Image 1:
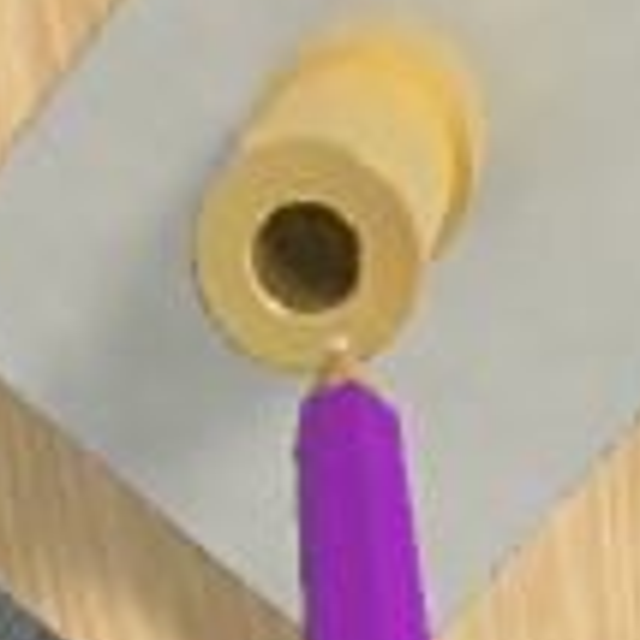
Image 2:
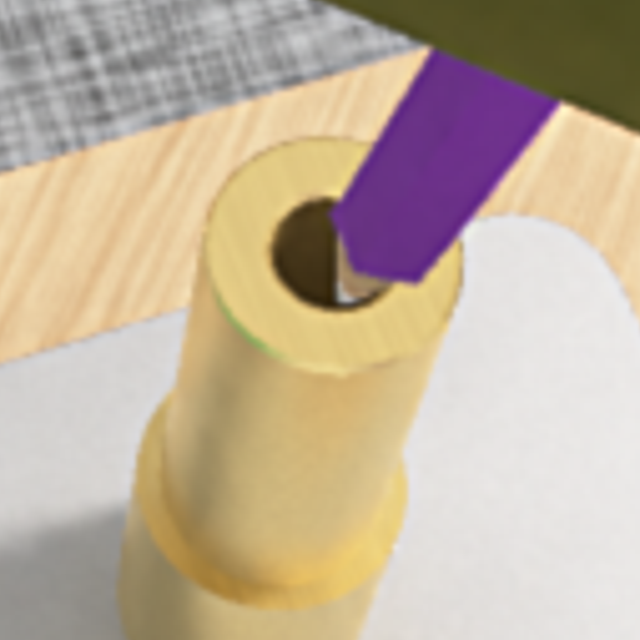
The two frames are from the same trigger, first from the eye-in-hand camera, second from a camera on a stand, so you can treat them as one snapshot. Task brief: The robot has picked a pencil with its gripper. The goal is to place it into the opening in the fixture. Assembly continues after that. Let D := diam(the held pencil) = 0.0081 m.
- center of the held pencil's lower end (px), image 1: (337, 341)
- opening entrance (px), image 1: (306, 259)
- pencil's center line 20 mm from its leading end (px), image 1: (346, 441)
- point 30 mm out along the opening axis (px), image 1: (259, 345)
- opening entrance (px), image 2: (333, 250)
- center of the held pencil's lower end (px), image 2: (345, 297)
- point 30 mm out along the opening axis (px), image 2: (389, 44)
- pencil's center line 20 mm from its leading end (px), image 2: (399, 218)
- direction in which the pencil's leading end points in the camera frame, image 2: [-0.03, 0.36, 0.93]
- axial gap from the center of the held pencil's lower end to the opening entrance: 5.2 mm
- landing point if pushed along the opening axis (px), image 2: (336, 328)
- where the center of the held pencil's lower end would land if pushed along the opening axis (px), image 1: (343, 326)
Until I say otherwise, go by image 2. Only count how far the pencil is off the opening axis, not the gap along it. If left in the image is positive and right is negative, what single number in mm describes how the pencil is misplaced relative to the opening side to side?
-1.6 mm
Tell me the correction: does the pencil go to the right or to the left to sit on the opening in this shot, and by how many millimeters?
To the left, 1.6 millimeters
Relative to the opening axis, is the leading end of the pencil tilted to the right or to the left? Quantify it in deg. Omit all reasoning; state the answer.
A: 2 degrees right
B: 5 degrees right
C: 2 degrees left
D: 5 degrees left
D
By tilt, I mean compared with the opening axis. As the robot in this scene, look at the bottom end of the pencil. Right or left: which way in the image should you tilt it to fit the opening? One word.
right
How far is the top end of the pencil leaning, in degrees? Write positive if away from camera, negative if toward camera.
-9°
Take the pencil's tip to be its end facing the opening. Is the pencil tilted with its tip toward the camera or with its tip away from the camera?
It's tilted 9° with its tip away from the camera.
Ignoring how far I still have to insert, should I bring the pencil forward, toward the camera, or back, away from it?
I should bring it back.
